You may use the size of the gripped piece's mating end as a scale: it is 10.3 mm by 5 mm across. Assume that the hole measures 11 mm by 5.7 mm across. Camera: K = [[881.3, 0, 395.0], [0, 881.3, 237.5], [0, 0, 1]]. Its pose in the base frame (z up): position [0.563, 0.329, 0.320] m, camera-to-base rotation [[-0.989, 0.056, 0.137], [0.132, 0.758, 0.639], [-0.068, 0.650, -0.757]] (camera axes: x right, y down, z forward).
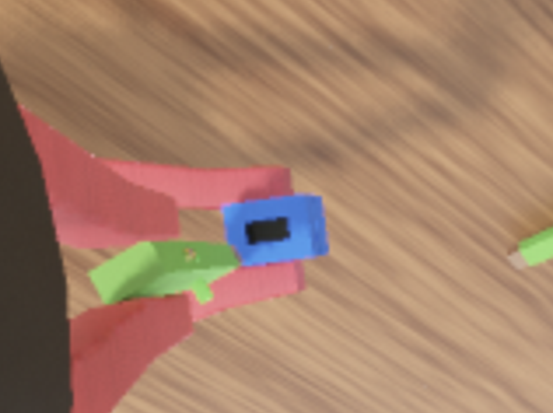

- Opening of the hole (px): [267, 230]
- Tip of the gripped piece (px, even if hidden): [224, 264]
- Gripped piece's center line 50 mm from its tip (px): [145, 271]
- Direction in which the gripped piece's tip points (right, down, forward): [0.11, 0.01, 0.99]

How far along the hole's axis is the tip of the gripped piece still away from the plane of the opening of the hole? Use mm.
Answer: Unclear from nearly end-on: roughly 0 to 13 mm. A look from the side would settle it.
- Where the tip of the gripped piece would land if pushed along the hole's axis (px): [224, 264]

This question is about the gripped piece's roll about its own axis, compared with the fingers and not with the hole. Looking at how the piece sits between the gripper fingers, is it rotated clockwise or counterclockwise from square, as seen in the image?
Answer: Counterclockwise

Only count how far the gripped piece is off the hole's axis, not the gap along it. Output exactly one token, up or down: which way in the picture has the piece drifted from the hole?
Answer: down

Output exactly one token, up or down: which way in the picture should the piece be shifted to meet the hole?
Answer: up

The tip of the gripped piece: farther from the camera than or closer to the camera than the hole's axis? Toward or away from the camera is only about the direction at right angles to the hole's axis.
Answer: Farther

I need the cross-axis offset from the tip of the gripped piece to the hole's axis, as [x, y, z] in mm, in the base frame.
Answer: [-11.2, -5.7, -5.2]

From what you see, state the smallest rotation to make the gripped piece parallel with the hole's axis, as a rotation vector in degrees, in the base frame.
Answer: [-1, 0, 0]

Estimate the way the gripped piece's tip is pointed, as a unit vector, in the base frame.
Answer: [0.03, 0.65, -0.76]

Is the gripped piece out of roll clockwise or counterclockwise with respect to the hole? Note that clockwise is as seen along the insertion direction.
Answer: Counterclockwise

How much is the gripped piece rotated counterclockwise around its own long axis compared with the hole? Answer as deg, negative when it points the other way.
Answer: +22
